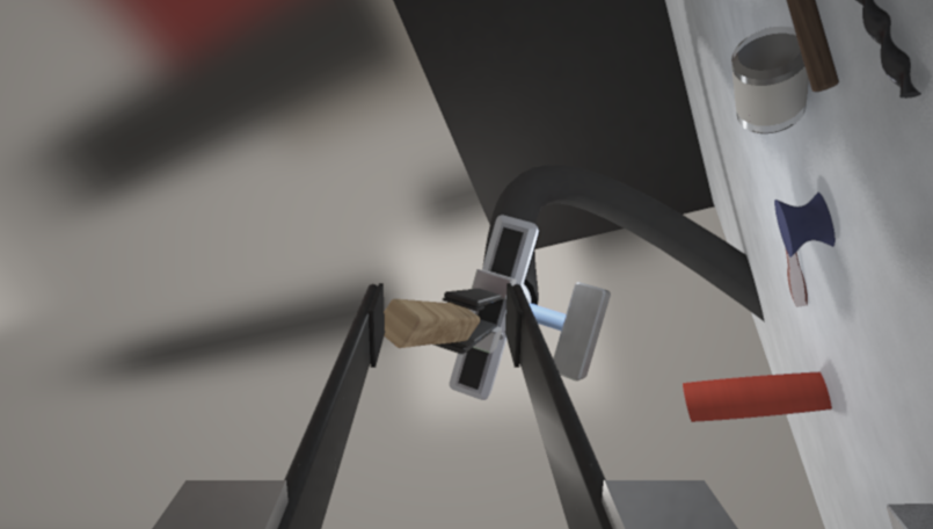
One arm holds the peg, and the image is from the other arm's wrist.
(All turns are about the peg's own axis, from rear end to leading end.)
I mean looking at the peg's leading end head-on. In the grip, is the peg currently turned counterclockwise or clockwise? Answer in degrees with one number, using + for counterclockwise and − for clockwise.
-18
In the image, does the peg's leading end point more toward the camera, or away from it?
Toward
